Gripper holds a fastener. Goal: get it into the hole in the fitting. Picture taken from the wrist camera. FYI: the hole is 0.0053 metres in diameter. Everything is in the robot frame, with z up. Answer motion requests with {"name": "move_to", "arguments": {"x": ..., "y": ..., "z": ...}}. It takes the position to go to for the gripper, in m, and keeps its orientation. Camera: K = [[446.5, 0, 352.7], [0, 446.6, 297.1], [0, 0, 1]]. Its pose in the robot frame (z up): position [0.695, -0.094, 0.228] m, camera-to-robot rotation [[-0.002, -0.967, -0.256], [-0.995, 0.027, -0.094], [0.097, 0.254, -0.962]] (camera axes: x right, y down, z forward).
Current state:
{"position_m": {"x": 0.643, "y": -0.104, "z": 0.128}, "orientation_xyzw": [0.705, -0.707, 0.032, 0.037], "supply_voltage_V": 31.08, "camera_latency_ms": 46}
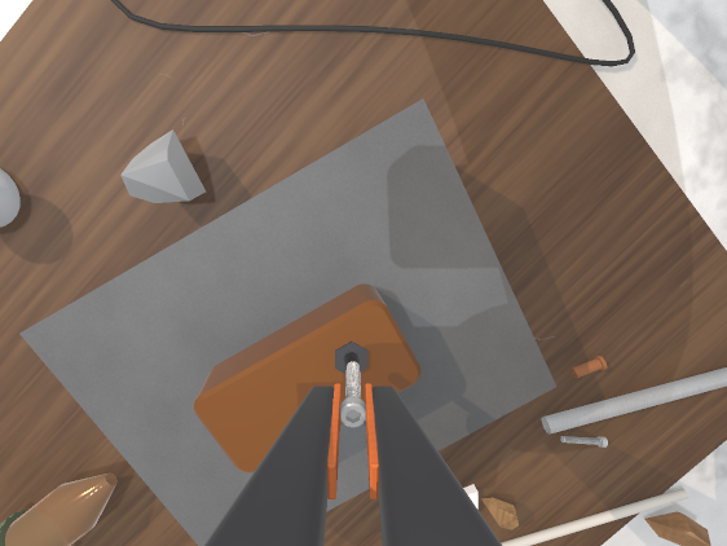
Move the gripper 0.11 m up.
{"name": "move_to", "arguments": {"x": 0.643, "y": -0.104, "z": 0.238}}

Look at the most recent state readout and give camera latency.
46 ms
